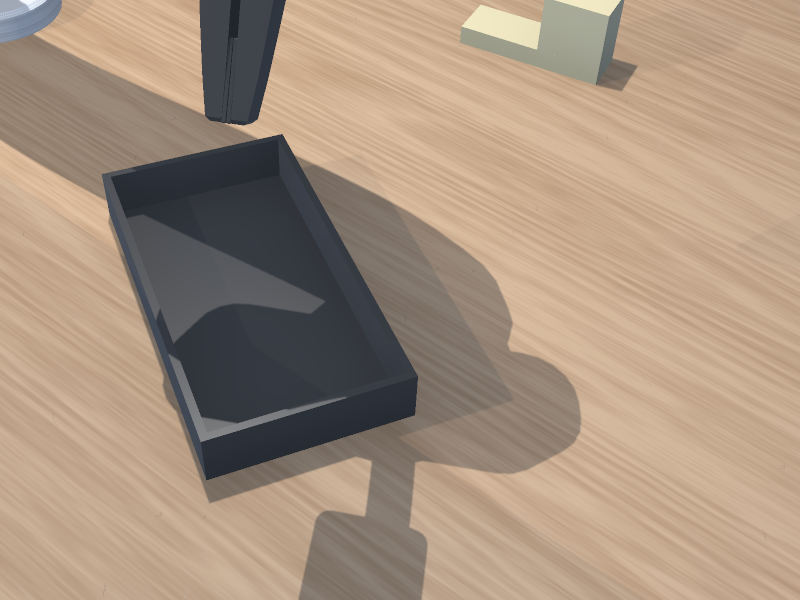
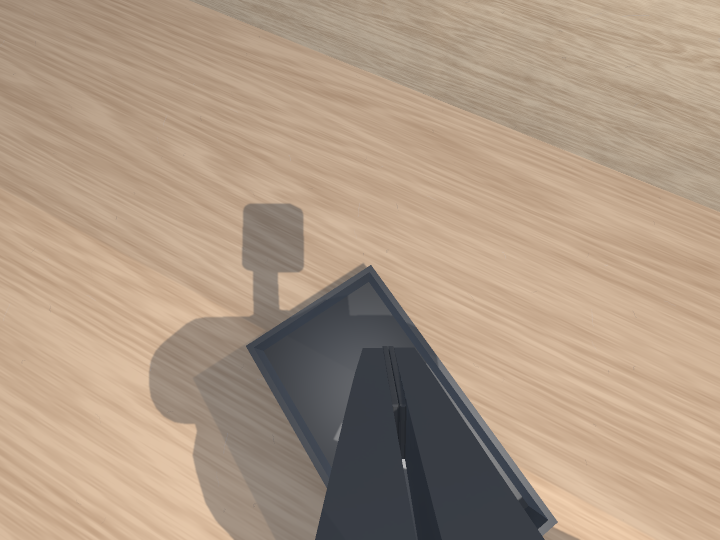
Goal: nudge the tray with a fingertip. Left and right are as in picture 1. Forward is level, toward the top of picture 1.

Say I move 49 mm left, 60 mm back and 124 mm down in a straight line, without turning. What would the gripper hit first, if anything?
Nothing
